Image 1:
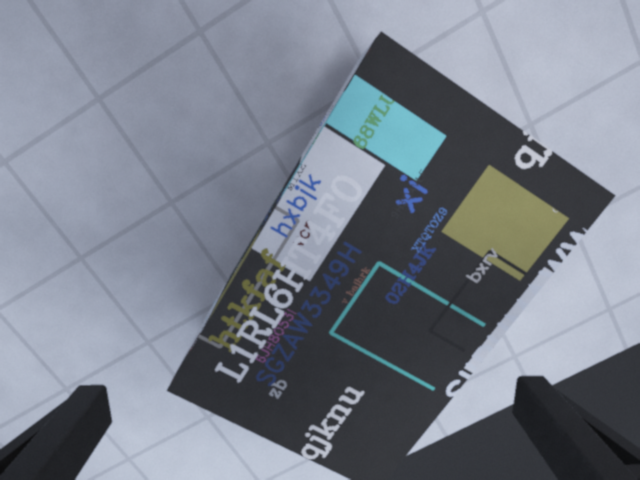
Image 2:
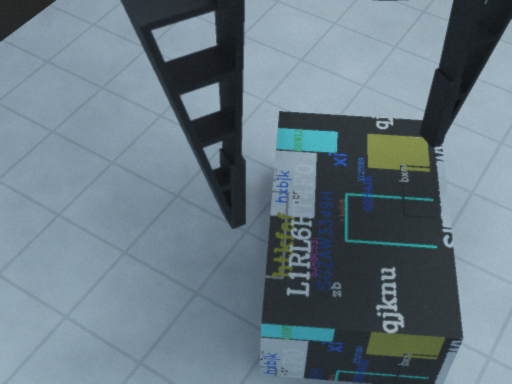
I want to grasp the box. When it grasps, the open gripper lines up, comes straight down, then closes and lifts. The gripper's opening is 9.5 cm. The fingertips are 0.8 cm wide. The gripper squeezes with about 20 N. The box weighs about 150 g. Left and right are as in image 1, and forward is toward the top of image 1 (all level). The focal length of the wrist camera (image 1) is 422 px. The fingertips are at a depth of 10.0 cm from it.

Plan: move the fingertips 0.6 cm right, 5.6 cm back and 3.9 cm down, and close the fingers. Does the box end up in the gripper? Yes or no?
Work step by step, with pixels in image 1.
Open fingertips: [198, 464] and [461, 458]
Their height above the table: 5.5 cm
Way in: clear.
Between the pads: nothing. They close 0.5 cm short of it.
Answer: No
